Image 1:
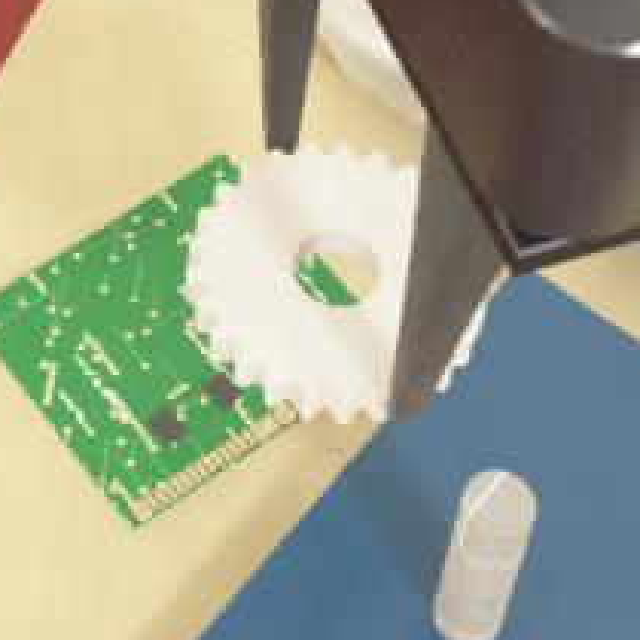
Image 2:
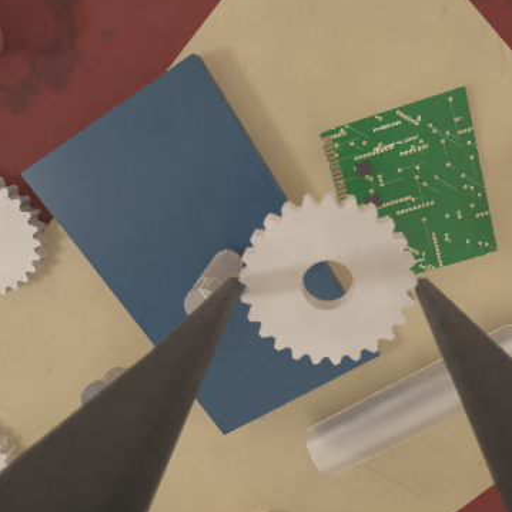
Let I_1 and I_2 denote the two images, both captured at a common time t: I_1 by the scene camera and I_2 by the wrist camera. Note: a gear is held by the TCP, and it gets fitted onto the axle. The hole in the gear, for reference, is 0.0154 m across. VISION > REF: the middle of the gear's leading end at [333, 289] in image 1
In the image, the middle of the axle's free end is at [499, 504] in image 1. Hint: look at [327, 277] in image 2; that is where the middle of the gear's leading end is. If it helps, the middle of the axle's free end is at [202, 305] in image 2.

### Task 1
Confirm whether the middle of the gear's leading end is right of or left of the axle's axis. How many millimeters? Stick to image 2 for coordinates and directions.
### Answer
right, 34.7 mm
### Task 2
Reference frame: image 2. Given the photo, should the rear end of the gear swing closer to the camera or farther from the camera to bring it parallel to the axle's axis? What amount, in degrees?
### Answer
0°
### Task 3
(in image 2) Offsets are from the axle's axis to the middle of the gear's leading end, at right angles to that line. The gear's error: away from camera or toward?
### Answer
Toward the camera.
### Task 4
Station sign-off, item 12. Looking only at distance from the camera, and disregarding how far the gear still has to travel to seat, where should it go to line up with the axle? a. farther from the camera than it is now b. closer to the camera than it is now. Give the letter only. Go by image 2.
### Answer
a
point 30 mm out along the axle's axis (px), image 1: [523, 423]
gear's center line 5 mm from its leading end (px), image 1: [335, 275]
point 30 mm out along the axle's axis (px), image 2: [178, 345]
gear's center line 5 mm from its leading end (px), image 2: [327, 282]
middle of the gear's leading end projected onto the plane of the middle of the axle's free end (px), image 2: [327, 267]
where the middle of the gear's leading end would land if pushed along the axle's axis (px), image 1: [328, 317]
